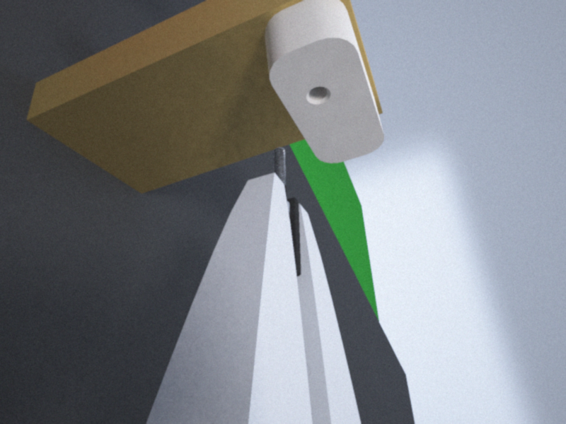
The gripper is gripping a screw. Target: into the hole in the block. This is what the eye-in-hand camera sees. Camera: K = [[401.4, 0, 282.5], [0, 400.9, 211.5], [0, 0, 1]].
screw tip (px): (279, 150)
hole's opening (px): (318, 95)
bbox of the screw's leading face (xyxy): [273, 146, 285, 154]
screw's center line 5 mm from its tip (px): (279, 166)
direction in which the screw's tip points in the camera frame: [-0.01, -0.86, 0.51]
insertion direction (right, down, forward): [-0.09, -0.88, 0.46]
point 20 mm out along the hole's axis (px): (332, 172)
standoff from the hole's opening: 2.5 mm
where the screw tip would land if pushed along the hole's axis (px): (278, 142)
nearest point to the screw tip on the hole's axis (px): (320, 104)
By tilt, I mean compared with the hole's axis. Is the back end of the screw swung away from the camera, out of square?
No
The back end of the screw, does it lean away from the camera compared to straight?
No
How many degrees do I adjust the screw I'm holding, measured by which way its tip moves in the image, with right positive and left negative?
-4°
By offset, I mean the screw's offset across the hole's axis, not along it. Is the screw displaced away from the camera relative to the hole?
Yes
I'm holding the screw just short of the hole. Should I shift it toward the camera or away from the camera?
I should shift it toward the camera.
